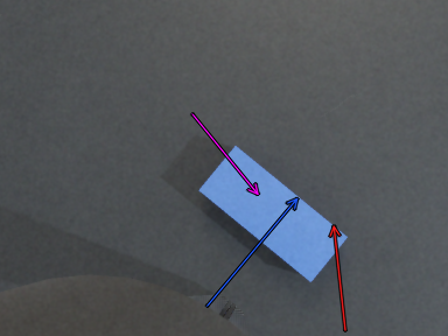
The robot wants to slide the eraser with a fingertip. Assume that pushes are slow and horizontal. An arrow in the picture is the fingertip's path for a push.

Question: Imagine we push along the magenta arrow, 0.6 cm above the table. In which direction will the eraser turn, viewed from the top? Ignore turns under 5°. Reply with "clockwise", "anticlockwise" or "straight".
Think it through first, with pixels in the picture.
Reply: The push goes from [192, 114] to [257, 194].
In the picture, it goes mostly down.
The center of mass is at [273, 213].
The push's line passes through the center of mass.
Pushing down, through the center of mass, slides it with almost no turn.
Answer: straight
